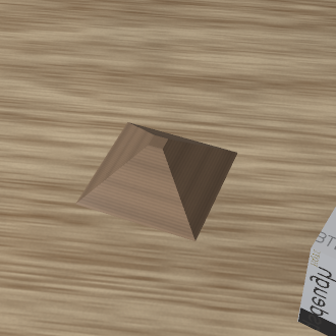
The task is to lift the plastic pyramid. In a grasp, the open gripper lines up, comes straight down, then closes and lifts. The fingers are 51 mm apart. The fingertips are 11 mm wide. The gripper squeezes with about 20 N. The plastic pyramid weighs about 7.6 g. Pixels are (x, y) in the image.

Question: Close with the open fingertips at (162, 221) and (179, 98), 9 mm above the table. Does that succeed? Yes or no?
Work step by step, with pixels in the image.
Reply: Way in: clear.
The fingers overlap it by 6 mm from their tips.
They meet a corner or a slope.
That's too steep for friction to hold.
Answer: No
